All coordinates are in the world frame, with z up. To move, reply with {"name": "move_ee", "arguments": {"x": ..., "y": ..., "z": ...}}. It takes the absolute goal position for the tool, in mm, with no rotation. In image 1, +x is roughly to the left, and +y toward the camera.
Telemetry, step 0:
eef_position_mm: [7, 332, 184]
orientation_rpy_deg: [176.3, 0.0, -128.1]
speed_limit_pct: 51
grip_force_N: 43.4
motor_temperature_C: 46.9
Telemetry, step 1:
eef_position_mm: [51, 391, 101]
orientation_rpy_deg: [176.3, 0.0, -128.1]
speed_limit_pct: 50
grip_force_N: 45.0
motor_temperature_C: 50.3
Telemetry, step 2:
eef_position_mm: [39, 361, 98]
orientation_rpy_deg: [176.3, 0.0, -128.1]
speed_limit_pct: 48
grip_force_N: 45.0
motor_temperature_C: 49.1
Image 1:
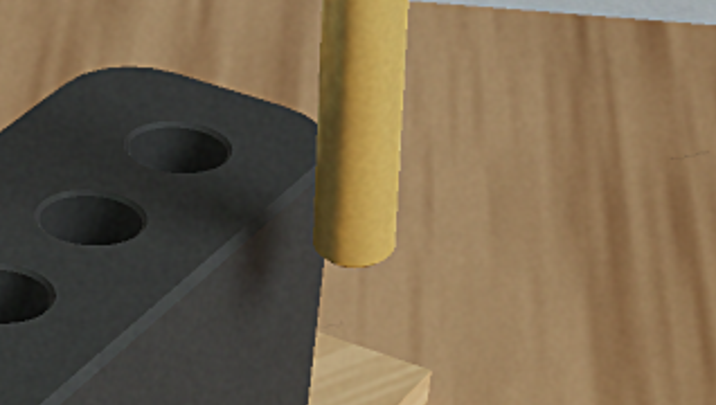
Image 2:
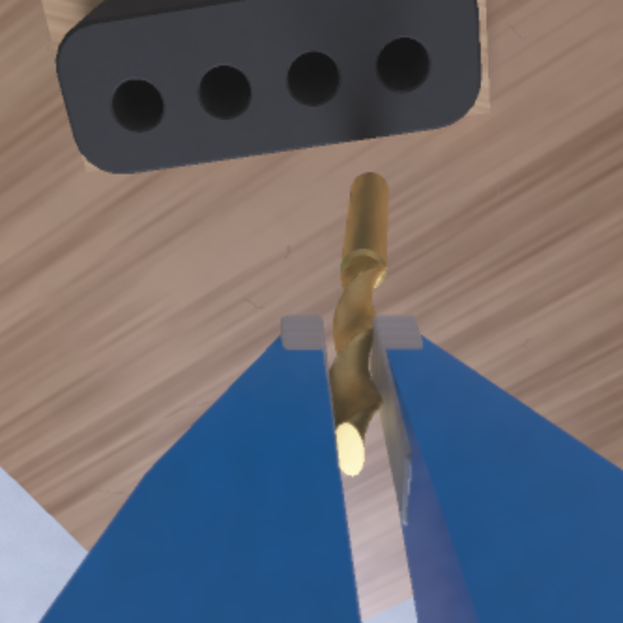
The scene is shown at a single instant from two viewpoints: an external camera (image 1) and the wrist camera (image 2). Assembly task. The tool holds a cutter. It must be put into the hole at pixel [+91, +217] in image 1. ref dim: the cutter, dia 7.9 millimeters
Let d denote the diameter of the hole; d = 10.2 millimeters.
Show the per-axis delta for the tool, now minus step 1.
[-12, -30, -3]

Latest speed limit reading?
48%

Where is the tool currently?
[39, 361, 98]
